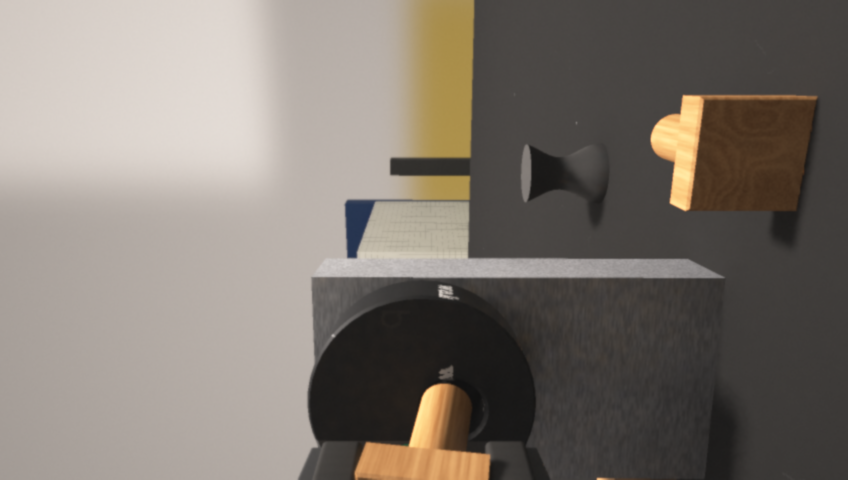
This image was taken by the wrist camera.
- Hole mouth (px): [452, 411]
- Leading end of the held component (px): [446, 405]
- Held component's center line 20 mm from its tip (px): [433, 470]
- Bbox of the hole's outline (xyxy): [420, 381, 484, 440]
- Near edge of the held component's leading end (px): [444, 383]
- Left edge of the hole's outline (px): [420, 413]
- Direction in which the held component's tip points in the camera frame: [0.16, -0.33, 0.93]
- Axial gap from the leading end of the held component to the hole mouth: 2 mm
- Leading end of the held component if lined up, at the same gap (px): [453, 416]
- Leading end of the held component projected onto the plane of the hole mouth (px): [446, 400]
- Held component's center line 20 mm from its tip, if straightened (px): [449, 457]
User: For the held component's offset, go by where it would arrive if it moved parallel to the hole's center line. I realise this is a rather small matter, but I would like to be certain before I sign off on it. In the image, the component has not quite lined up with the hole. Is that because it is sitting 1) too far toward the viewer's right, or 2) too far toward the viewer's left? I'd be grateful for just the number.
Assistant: 2
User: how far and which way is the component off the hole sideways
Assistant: 1 mm left
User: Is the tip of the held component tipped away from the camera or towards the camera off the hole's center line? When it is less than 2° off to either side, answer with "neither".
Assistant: Towards
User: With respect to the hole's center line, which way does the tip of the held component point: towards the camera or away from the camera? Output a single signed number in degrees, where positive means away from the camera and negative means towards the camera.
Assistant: -8
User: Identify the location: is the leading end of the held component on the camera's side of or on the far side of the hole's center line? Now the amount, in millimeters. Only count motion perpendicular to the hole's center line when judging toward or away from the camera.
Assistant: Camera's side, 3 mm
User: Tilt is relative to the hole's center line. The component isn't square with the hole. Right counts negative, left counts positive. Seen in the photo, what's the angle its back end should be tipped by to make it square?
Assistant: -9°
